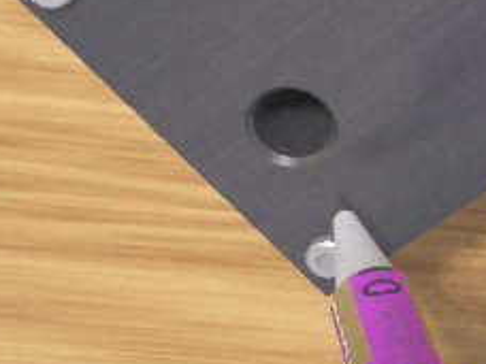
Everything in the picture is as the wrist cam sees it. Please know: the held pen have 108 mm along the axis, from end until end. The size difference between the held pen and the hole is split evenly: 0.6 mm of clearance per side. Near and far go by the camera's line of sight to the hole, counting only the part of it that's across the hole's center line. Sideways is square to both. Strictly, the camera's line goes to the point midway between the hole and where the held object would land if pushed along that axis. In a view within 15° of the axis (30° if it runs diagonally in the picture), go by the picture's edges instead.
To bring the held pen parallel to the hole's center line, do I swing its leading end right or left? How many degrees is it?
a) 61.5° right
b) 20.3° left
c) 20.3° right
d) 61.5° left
c

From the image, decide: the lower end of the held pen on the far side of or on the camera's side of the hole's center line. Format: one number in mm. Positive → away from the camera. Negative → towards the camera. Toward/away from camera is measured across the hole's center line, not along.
5

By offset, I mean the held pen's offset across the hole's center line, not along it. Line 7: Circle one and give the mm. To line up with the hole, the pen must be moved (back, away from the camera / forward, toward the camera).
Forward, toward the camera, 5 mm

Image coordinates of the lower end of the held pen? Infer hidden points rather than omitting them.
(337, 196)

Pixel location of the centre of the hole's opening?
(291, 127)

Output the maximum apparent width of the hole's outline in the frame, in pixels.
80 px

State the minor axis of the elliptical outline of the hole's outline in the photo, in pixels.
67 px

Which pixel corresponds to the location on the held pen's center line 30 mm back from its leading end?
(385, 339)

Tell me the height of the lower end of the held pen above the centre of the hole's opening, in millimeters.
5 mm

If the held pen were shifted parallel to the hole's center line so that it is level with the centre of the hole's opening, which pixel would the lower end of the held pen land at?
(343, 178)

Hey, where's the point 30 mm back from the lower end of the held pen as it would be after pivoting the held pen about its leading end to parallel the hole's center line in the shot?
(279, 349)
